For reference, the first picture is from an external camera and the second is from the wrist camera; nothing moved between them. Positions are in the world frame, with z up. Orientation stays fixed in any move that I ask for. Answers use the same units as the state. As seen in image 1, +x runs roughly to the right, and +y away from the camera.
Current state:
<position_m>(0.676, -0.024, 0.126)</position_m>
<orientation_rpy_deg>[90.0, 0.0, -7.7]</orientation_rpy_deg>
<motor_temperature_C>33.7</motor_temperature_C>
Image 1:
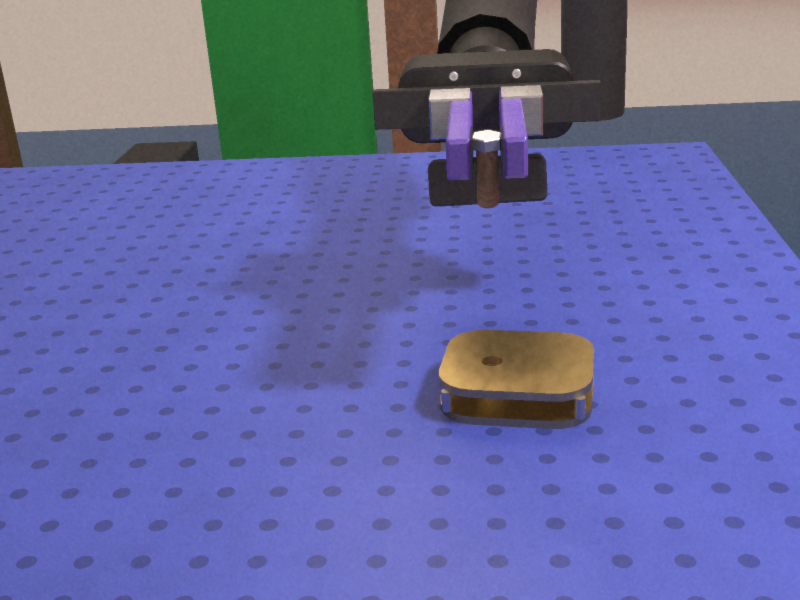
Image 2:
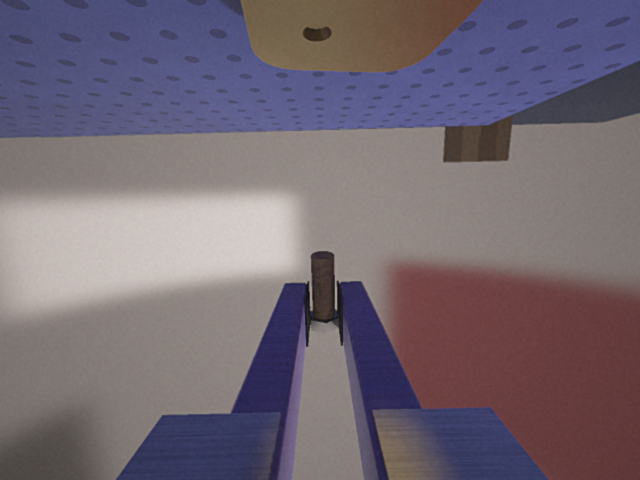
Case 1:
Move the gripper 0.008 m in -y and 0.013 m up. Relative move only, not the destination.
(0.000, -0.008, 0.013)
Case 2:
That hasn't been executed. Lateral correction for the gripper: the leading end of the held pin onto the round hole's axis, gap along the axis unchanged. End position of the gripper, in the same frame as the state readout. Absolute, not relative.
(0.676, -0.025, 0.126)
